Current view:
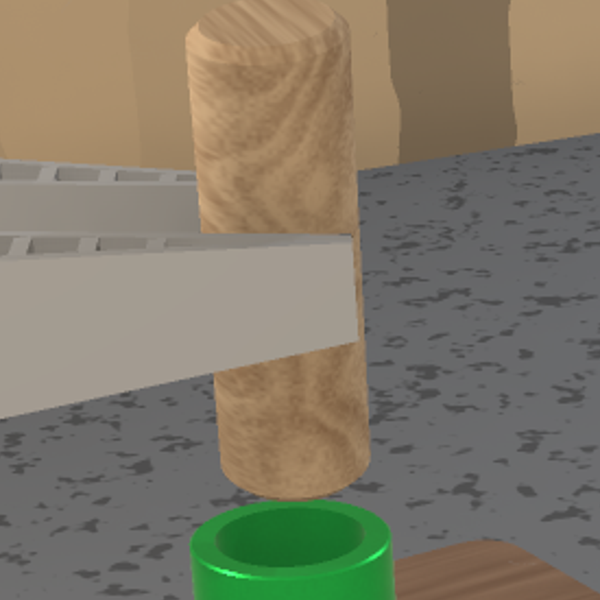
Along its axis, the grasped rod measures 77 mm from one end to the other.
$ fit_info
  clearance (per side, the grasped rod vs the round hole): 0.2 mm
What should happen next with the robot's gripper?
Swing the grasped rod's top 11° away from the camera, pivoting on its tip. Shift the grasped rod 1.8 mm left and 1.2 mm towards the camera. Then guide it straight in.
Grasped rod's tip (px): (295, 468)
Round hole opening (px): (289, 536)
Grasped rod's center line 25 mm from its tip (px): (286, 332)
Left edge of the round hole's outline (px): (214, 540)
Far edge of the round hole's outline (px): (287, 507)
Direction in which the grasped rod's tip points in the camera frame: [0.13, 0.88, 0.46]
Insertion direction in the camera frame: [0.11, 0.95, 0.28]
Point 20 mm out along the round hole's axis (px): (280, 420)
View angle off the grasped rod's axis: 58°
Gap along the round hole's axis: 11.2 mm
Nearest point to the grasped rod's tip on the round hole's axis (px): (284, 471)
